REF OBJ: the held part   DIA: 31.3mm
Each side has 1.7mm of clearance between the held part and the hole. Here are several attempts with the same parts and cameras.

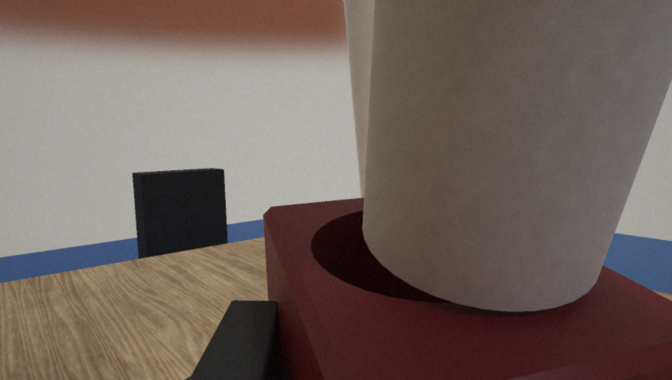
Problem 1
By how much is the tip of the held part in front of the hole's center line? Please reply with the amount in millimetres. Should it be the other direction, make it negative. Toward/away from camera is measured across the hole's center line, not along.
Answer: 4
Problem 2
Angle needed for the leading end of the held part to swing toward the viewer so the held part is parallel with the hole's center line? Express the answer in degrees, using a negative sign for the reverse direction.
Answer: 10
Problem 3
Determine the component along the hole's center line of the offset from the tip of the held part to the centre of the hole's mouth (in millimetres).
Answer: 4 mm

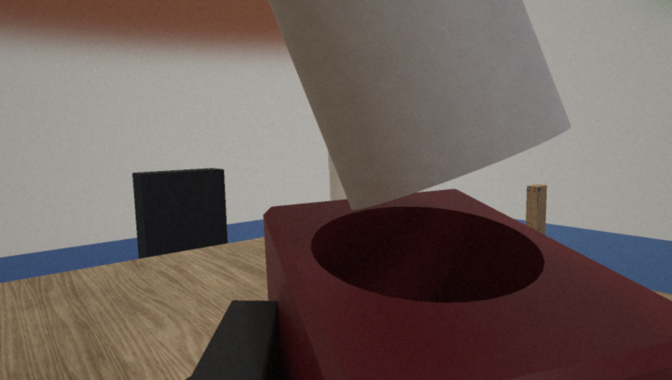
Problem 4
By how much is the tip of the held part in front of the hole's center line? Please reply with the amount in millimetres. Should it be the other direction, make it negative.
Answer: 1
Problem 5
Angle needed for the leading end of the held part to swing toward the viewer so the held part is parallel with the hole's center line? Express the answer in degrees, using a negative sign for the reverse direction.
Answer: -10
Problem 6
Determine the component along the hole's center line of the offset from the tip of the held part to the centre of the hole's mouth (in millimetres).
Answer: 12 mm

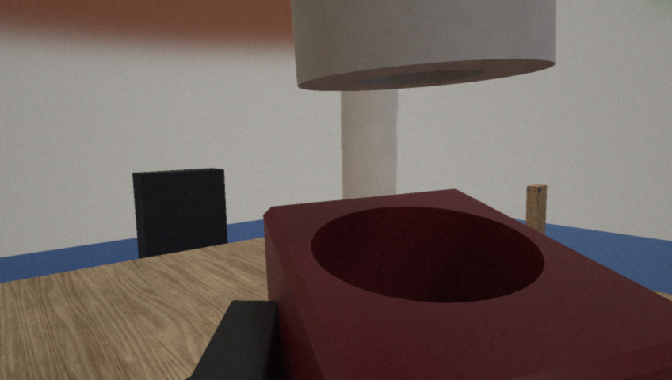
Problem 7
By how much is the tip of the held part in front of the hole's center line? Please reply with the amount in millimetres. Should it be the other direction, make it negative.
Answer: 5
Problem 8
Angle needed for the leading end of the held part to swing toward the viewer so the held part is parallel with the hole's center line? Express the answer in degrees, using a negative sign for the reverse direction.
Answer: -8
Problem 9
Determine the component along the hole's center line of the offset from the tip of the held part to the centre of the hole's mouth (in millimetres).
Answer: 25 mm

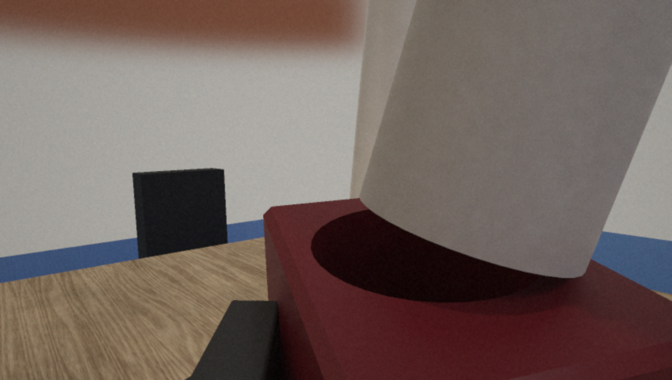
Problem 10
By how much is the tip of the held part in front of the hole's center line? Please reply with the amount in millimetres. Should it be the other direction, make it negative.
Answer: 3
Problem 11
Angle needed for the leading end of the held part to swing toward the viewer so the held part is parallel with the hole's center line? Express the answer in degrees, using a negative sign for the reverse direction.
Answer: -9
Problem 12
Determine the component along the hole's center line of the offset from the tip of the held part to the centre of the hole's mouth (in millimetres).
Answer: 5 mm
